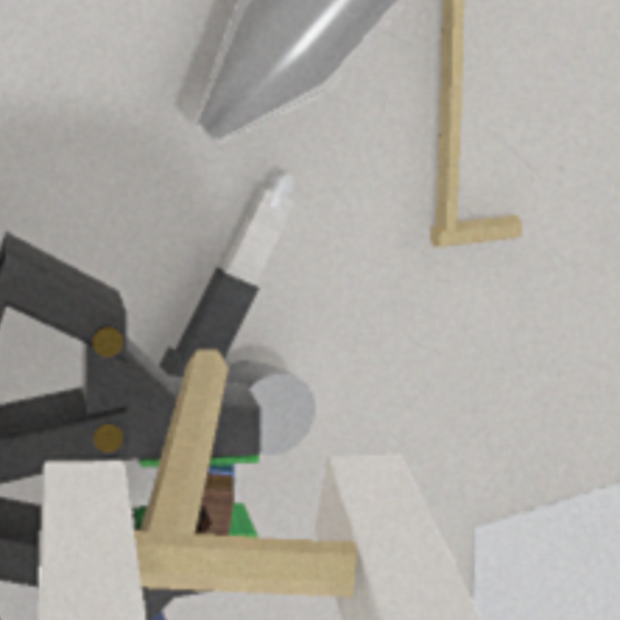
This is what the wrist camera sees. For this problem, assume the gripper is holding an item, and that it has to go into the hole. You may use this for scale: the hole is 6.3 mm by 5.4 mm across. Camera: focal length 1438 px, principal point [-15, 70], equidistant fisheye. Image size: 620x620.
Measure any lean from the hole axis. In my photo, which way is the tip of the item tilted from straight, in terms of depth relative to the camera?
Toward the camera
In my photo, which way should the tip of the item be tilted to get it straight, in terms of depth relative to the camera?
Away from the camera
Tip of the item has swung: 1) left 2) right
2
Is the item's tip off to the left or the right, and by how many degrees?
The right, 2.2°
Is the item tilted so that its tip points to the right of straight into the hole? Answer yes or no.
yes
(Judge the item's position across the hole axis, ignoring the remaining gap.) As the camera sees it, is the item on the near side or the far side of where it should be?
the near side
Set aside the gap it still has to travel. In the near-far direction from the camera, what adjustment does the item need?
Move it farther from the camera.
